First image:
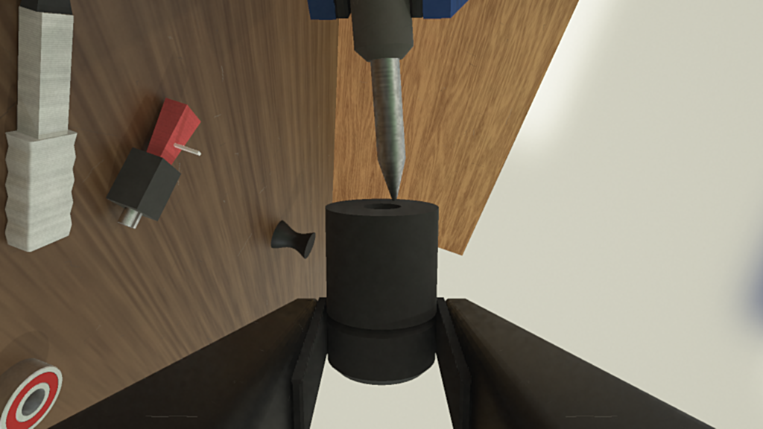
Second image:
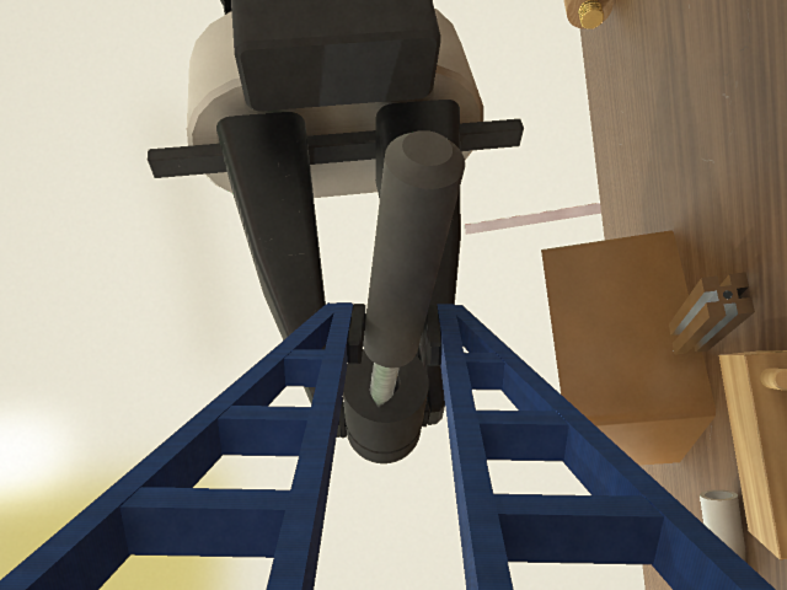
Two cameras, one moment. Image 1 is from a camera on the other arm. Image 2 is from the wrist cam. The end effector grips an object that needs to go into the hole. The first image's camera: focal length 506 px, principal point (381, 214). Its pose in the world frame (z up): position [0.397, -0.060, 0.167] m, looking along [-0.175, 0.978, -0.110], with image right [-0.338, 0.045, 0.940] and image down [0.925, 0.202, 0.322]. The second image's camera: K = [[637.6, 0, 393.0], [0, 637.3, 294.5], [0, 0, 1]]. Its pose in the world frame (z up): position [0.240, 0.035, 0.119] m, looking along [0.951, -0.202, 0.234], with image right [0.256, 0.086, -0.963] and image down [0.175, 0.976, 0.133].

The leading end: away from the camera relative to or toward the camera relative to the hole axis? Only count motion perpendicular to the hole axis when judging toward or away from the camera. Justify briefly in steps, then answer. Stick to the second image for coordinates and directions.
The second image: leading end at (378, 405), hole at (385, 381)
The first image: leading end at (394, 200), hole at (381, 206)
Let g be the gap along the axis, d the offset away from the second image's camera, and s the offset to the right in the second image
s ≈ -1.3 mm
In the second image it looks -5.3 mm out along the axis: 0.43 g + 0.9 d + 0.01 s = -5.3
In the first image it looks 1.0 mm out along the axis: 0.99 g - 0.15 d + 0.03 s = 1.0
Solving: g = 0.1 mm, d = -5.9 mm
Answer: toward

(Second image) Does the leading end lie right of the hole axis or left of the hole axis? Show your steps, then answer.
Leading end at (378, 405), hole at (385, 381)
Gap along the axis ≈ 0.2 mm
Pushed straight in, it lands at (378, 406)
Its miss has a component of 5.8 px left
Scale that way ≈ 4.46 px/mm
Offset = 5.8 / 4.46 = 1.3 mm
Answer: left

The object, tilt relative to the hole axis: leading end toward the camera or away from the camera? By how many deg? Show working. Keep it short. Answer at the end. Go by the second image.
Leading end at (378, 405)
50 mm back along its center line: (404, 269)
If it were straight, that would be at (381, 276)
The difference has a component of 8.9 px away from the camera
At about 5.2 px/mm, that's 8.9 / 5.2 = 1.7 mm
Its tail end leans asin(1.7 / 50) = 2° that way, so its leading end points toward the camera
Answer: toward, 2 degrees

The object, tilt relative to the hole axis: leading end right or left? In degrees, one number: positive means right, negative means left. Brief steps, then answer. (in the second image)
Leading end at (378, 405)
50 mm back along its center line: (404, 269)
If it were straight, that would be at (381, 276)
The difference has a component of 22.8 px right
At about 6.37 px/mm, that's 22.8 / 6.37 = 3.6 mm
Its tail end leans asin(3.6 / 50) = 4° that way, so its leading end points left
Answer: -4
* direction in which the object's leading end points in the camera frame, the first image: [0.07, 0.98, 0.19]
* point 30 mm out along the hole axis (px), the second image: (388, 312)
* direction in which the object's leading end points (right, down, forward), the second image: [-0.10, 0.57, 0.81]
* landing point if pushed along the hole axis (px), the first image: (394, 201)

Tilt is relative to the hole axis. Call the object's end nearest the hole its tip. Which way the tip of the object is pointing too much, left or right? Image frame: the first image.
It points too much to the right.

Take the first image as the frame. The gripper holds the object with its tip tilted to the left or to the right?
The tip is tilted to the right.
